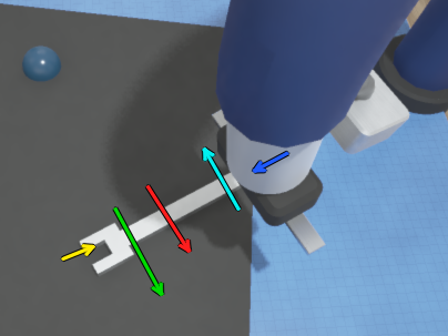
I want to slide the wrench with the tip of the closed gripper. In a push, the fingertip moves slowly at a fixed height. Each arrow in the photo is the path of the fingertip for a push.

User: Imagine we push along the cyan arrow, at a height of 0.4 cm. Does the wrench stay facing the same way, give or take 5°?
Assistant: No.
